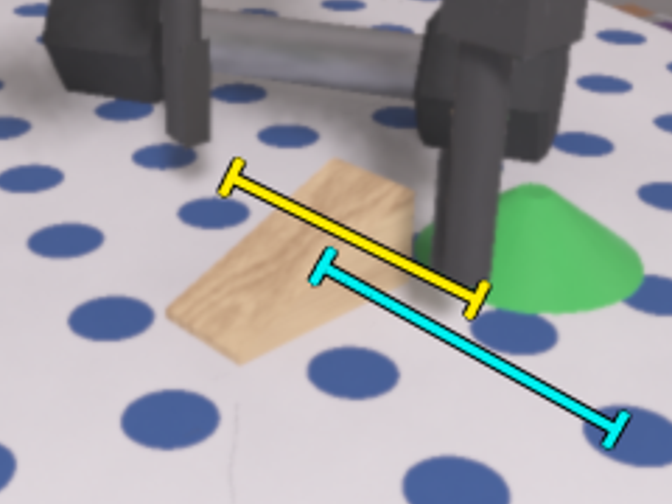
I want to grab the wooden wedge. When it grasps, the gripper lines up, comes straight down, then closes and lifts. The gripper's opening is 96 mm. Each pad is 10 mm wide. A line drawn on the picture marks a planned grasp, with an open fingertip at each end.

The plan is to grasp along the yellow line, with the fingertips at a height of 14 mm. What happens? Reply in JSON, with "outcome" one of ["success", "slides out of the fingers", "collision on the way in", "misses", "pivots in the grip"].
{"outcome": "success"}
